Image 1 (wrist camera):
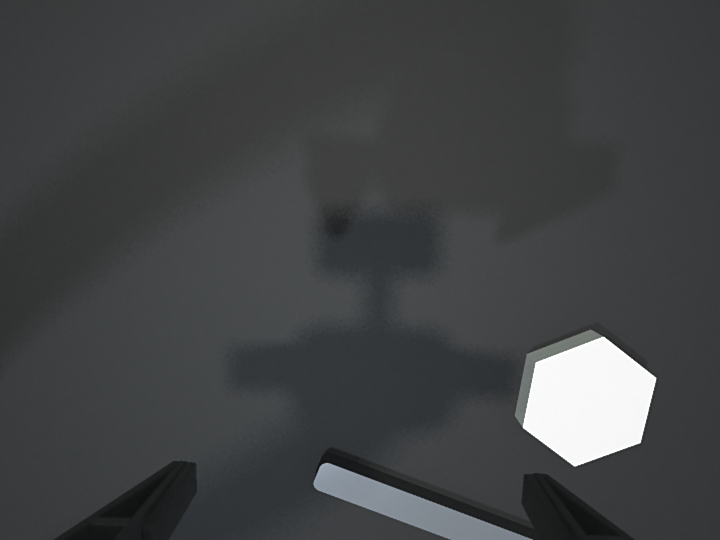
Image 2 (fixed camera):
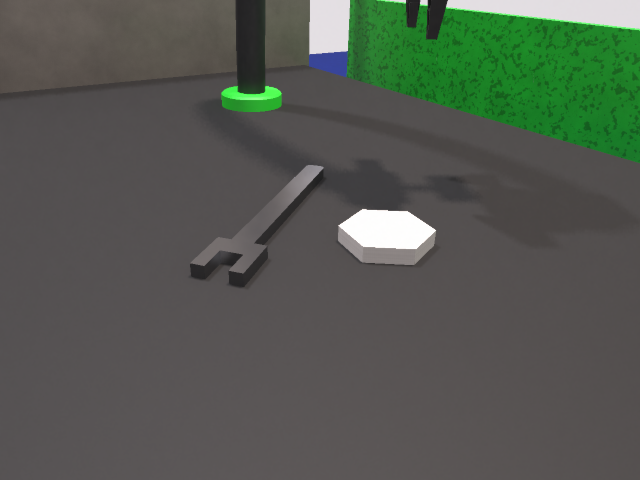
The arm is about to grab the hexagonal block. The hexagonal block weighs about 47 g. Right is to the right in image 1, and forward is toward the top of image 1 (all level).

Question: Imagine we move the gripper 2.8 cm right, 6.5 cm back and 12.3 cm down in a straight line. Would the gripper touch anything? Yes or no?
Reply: No
